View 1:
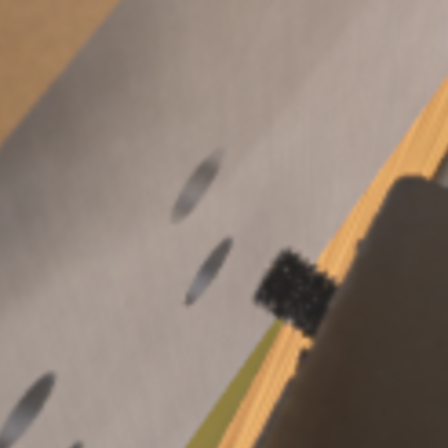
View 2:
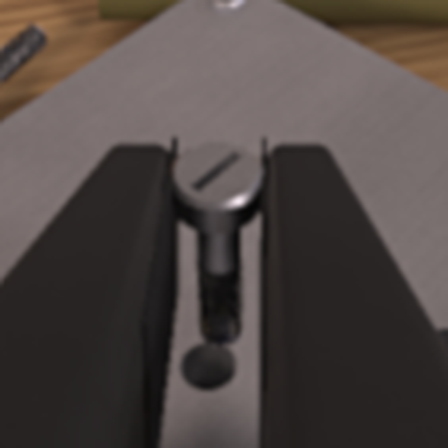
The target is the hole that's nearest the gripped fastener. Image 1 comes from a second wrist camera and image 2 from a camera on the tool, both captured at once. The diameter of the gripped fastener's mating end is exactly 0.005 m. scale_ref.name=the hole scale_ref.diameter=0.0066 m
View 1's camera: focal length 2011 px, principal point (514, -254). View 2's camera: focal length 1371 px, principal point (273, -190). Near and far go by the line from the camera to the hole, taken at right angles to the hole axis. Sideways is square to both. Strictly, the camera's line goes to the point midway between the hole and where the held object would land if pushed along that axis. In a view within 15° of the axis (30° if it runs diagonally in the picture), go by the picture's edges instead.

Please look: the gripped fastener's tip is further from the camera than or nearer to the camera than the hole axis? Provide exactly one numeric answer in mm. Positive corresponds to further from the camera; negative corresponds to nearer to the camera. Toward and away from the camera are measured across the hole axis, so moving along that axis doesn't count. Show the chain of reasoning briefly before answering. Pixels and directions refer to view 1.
View 1: tip at (270, 273), hole at (197, 186)
View 2: tip at (221, 329), hole at (208, 366)
Let g be the gap along the axis, d the offset away from view 1's camera, and s the offset downward in view 1
s ≈ 2.2 mm
In view 1 it looks 7.9 mm out along the axis: 0.97 g + 0.25 d = 7.9
In view 2 it looks 3.7 mm out along the axis: 0.61 g + 0.68 d - 0.4 s = 3.7
Solving: g = 8.3 mm, d = -0.7 mm
Final answer: -0.7

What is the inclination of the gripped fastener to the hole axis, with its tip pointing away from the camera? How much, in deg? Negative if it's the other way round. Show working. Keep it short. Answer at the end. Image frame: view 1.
If it were straight, the gripped fastener would be seen about 79° from end-on
It's seen about 79° from end-on
Its rear end leans 79 - 79 = 0°
Final answer: 0

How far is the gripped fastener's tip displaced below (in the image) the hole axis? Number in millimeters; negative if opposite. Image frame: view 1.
2.2
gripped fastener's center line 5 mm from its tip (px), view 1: (326, 311)
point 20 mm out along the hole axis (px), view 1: (419, 335)
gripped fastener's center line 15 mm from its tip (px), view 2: (218, 234)
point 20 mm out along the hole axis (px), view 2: (204, 244)
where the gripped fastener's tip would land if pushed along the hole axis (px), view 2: (222, 378)
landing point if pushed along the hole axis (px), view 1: (177, 210)

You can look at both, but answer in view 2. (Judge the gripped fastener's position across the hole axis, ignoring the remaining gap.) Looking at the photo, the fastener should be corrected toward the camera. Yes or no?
No
